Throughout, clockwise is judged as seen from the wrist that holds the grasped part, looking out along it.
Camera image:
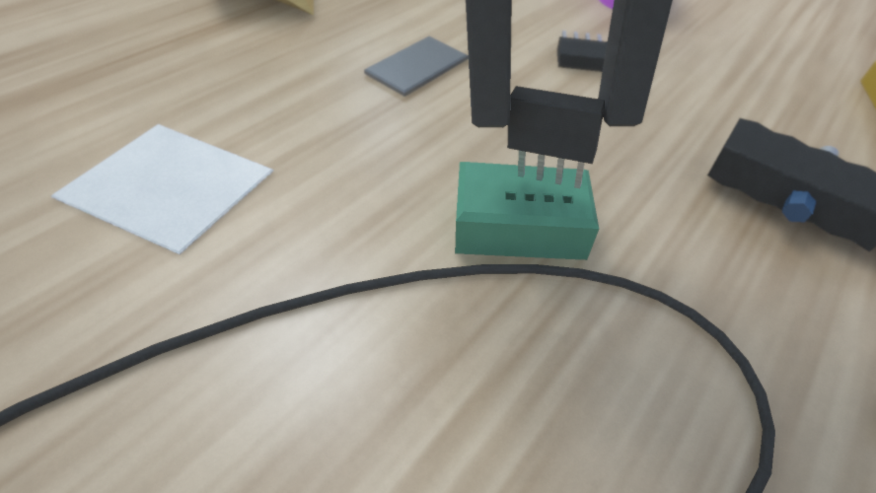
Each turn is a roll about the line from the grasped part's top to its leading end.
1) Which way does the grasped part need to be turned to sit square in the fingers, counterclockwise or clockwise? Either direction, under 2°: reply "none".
Counterclockwise
